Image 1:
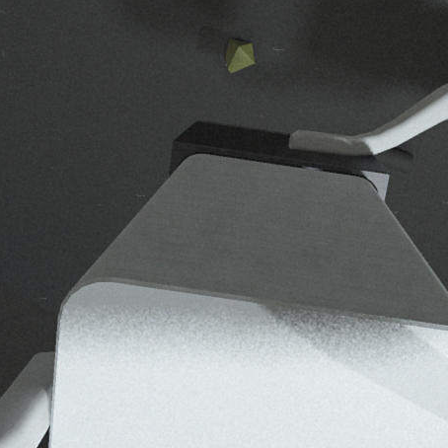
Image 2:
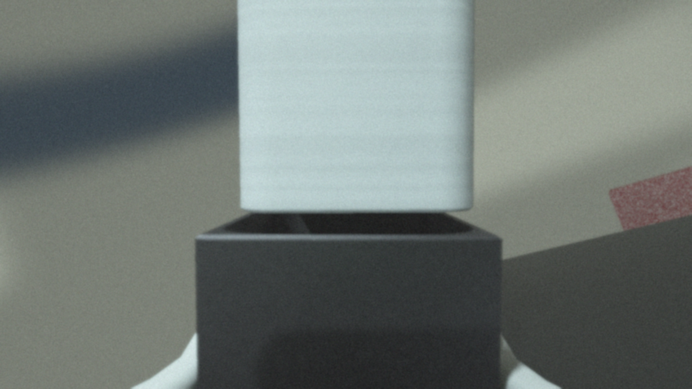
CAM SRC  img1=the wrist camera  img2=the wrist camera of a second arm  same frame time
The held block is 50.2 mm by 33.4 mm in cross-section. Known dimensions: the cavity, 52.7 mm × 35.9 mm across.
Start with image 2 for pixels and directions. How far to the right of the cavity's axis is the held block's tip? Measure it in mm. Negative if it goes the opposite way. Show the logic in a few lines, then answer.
Tip at (354, 200), cavity at (348, 213)
Gap along the axis ≈ 2.4 mm
Pushed straight in, it lands at (354, 213)
Its miss has a component of 6.4 px to the right
Scale that way ≈ 5.29 px/mm
Offset = 6.4 / 5.29 = 1.2 mm
So: 1.2
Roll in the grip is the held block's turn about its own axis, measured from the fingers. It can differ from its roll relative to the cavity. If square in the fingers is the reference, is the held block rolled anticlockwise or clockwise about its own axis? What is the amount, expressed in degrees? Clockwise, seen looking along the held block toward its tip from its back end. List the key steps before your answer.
Across its tip, its midline runs from (268, 201) to (441, 200)
Square in the fingers, that would run from (267, 202) to (437, 199)
So it's rolled about 8° clockwise
So: 8 deg clockwise
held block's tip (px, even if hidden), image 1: (271, 228)
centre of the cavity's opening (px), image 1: (271, 230)
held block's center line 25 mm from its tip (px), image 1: (269, 262)
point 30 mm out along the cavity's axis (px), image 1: (270, 270)
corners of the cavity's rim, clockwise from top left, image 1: (177, 147), (384, 178), (358, 309), (162, 281)
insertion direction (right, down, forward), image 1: [0.01, -0.23, 0.97]
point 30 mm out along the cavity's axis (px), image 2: (348, 52)
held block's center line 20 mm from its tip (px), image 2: (354, 94)
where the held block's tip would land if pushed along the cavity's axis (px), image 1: (271, 226)
